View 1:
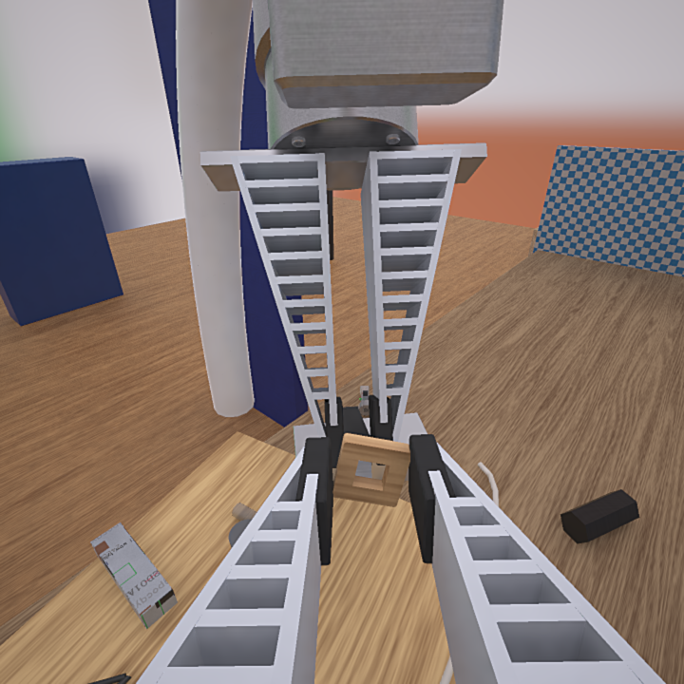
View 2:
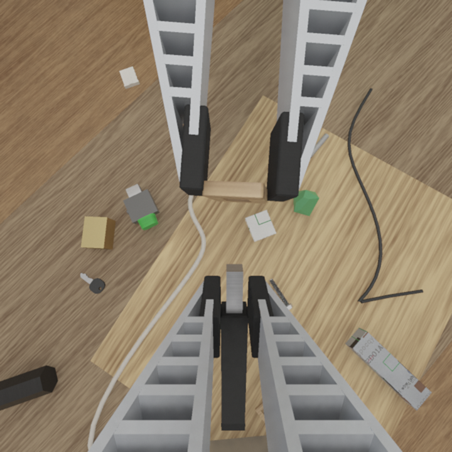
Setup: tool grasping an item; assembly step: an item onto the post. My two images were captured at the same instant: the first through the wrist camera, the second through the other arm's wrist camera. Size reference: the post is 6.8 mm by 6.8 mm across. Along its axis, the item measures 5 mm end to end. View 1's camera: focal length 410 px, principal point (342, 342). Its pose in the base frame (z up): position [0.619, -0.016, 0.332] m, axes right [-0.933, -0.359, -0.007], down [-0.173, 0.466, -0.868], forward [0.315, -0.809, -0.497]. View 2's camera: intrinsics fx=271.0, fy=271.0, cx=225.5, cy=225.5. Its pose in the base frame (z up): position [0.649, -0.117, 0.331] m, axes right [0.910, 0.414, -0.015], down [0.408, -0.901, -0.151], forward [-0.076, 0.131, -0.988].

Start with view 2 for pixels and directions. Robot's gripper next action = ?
Tilt the item's back end 3 degrees left and 18 degrees to the near side, pivoting on its leading end. Turn it 13 degrees counterclockwise, as seen from its back end. Move the item 12 mm to the far side. Then push it straight on.
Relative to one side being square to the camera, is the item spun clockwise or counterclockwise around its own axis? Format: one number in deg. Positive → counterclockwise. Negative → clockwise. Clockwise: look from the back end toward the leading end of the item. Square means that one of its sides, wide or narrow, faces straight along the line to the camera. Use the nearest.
-11
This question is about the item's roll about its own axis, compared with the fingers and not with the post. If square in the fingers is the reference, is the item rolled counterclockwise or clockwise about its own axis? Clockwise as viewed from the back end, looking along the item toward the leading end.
Clockwise
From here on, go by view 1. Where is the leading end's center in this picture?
(370, 465)
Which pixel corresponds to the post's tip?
(362, 469)
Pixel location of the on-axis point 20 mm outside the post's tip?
(368, 492)
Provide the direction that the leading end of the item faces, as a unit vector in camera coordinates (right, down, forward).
[0.01, -0.35, 0.94]
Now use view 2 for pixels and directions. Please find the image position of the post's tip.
(234, 267)
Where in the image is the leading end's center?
(236, 200)
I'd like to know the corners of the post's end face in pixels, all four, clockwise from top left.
(226, 264), (242, 264), (243, 271), (226, 271)
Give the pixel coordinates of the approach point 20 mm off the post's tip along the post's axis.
(235, 221)
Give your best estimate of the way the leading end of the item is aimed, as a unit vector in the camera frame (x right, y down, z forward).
[-0.07, 1.00, 0.01]
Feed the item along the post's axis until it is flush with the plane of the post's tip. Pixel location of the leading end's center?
(235, 283)
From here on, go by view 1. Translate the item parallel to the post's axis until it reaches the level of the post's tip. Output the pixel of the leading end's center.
(360, 435)
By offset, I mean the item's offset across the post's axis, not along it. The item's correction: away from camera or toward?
Away from the camera.
